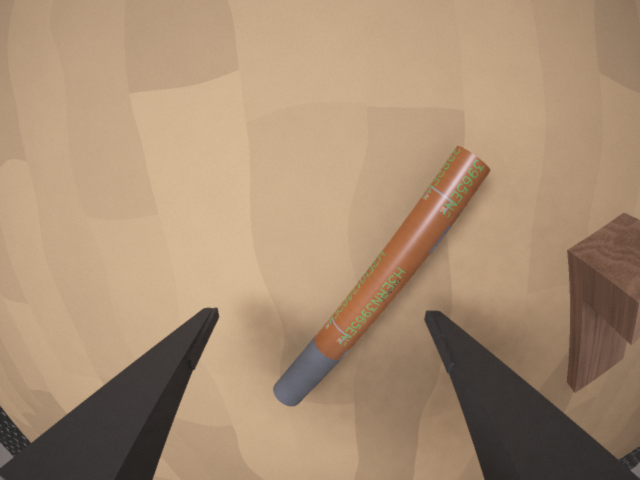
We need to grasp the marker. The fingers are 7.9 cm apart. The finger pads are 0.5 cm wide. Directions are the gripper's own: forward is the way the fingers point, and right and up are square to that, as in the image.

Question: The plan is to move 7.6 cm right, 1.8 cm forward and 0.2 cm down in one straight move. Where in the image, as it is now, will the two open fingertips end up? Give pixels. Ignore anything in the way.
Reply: (406, 295) and (547, 288)

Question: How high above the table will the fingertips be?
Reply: 0.4 cm

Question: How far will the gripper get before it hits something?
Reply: About 5.0 cm

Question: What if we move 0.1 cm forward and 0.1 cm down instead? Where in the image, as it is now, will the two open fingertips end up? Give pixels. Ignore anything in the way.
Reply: (220, 312) and (423, 314)
